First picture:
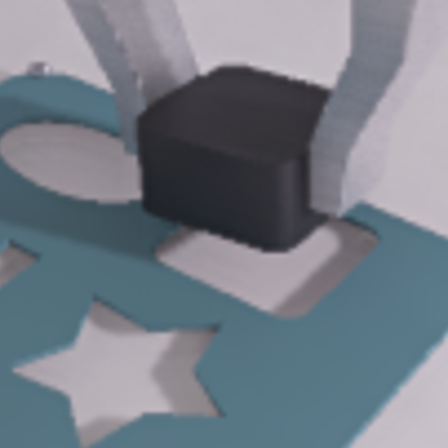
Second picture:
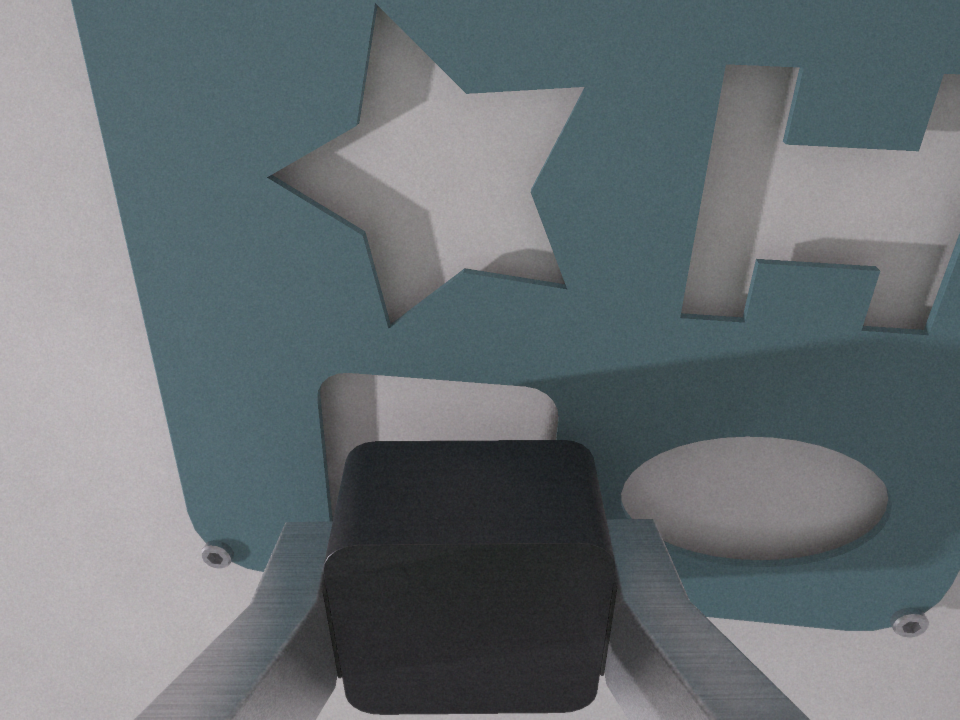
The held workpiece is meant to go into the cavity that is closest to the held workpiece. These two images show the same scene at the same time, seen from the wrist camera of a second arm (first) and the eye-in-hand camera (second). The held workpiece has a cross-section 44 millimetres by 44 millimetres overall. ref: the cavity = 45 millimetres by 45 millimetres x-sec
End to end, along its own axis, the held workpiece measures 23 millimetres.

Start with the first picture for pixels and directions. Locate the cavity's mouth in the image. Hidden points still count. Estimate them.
(268, 243)

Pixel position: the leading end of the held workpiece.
(255, 196)

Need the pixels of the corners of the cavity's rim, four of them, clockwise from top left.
(142, 253), (245, 171), (388, 234), (295, 324)

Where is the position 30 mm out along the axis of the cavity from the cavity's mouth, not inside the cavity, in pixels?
(273, 143)

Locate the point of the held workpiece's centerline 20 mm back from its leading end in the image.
(253, 124)

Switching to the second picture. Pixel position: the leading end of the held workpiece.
(470, 529)

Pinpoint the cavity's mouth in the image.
(436, 477)

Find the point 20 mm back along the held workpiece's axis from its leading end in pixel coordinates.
(470, 619)

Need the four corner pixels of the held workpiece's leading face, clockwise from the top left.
(341, 441), (597, 439), (578, 604), (364, 606)

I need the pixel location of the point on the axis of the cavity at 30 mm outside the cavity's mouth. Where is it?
(407, 595)

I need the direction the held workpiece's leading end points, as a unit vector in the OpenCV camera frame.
[-0.01, -0.56, 0.83]

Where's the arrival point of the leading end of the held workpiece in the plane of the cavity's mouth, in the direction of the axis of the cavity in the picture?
(475, 501)

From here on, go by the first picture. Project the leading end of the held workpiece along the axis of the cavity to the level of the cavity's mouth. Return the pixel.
(254, 222)

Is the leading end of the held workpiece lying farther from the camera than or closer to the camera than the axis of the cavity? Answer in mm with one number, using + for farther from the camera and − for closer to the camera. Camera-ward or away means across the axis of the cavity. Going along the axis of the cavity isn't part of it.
+8.4

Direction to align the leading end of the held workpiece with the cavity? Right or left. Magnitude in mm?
Right, 3.9 mm

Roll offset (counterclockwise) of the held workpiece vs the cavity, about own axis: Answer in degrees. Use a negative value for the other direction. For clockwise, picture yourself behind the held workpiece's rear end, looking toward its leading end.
+1

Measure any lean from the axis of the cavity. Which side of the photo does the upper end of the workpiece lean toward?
The left.

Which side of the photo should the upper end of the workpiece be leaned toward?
The right.

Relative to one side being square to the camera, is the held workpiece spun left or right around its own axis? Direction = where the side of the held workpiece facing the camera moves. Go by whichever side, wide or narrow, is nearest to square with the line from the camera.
Left

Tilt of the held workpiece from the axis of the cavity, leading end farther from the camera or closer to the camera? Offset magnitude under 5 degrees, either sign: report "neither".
Closer

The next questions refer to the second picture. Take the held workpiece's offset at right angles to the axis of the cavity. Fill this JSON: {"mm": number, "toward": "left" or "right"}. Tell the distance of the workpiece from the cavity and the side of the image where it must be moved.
{"mm": 8.4, "toward": "left"}

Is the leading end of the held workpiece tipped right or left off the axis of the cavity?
Left

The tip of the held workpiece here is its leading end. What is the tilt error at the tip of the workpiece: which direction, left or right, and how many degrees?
Left, 7°
